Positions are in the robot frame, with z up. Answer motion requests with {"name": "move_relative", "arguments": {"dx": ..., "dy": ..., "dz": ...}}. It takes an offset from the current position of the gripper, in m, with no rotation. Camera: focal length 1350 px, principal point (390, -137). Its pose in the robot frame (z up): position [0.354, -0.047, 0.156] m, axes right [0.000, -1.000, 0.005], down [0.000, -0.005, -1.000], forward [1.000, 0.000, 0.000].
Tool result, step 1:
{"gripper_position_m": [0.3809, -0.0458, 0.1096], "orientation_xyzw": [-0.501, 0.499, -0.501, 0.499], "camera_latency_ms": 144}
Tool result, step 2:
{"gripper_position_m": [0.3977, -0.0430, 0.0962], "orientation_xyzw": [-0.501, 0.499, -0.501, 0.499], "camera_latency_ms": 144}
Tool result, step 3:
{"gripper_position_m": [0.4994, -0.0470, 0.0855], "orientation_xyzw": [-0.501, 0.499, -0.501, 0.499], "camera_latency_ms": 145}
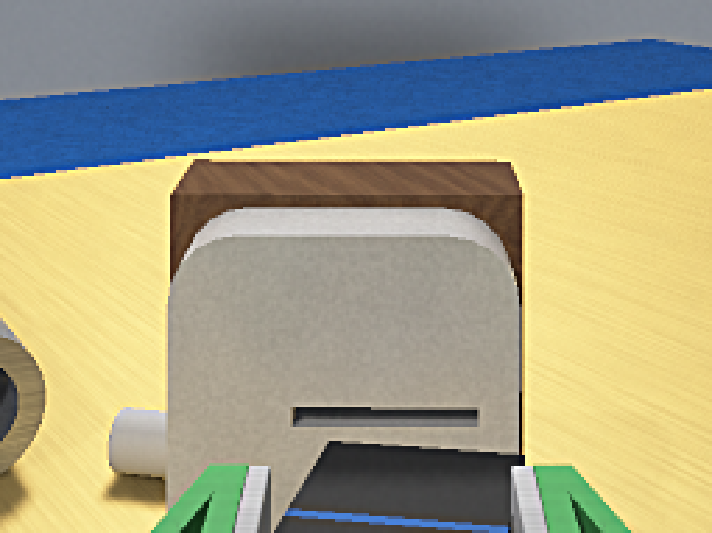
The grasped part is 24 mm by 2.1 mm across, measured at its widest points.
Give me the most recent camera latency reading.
145 ms
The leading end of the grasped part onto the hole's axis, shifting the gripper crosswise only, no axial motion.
{"name": "move_relative", "arguments": {"dx": 0.0000, "dy": 0.0049, "dz": -0.0002}}
